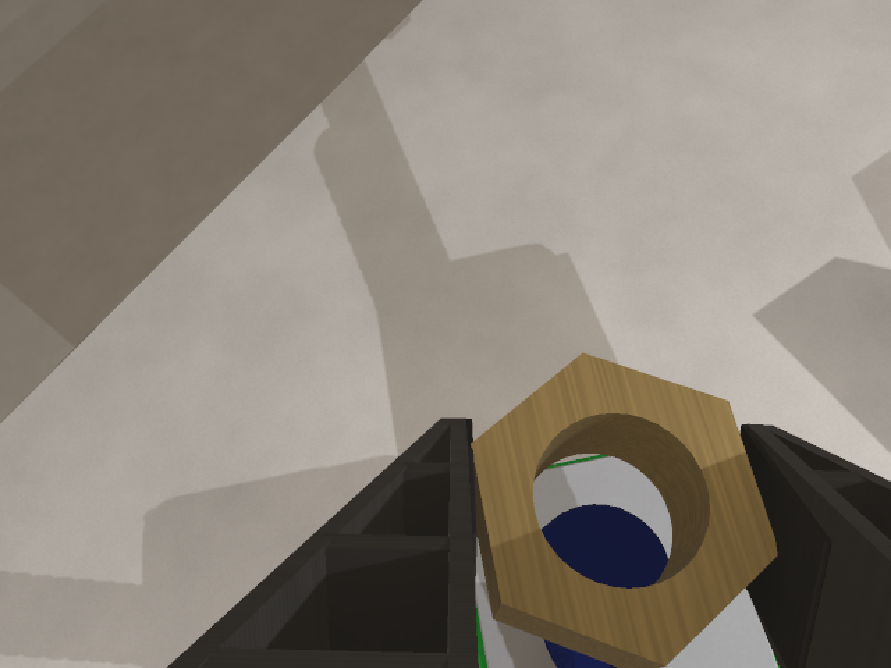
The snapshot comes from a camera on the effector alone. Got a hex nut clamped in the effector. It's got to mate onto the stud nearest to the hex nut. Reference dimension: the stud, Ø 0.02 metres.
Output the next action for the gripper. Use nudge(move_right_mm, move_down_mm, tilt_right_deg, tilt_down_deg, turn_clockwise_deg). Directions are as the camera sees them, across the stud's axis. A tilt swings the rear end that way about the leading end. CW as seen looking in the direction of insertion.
nudge(0.1, 5.3, -8, -2, 0)

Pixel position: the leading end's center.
(596, 527)

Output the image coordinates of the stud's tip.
(599, 572)

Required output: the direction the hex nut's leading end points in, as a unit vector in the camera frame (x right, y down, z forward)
[0.00, 0.42, 0.91]

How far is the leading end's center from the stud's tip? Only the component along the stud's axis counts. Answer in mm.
Unclear when looking along the axis: probably 0 to 6 mm. A side view would help.

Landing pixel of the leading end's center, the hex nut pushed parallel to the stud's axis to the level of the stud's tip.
(595, 533)
